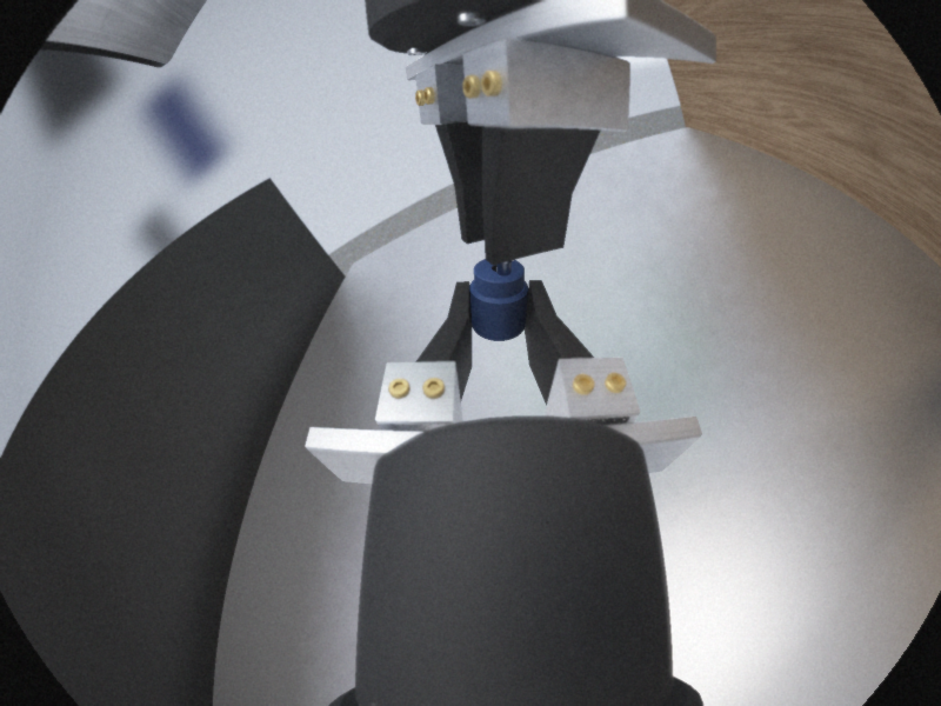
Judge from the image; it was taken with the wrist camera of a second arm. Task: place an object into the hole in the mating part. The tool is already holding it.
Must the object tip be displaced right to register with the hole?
no
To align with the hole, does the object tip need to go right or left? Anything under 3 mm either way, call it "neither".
neither
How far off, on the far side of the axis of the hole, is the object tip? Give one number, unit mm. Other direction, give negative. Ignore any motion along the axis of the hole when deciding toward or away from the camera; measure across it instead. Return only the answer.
-3
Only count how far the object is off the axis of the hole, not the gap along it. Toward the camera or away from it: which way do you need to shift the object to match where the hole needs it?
Away
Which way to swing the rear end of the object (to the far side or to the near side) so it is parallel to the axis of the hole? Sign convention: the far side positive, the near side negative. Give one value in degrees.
3
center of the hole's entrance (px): (499, 268)
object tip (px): (503, 272)
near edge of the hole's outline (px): (499, 271)
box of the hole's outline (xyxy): [491, 264, 506, 271]
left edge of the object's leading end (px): (496, 271)
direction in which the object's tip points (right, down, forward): [0.02, 0.66, 0.75]
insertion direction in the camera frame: [0.04, 0.70, 0.71]
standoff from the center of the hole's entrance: 0 mm
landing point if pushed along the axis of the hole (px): (503, 272)
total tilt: 4°
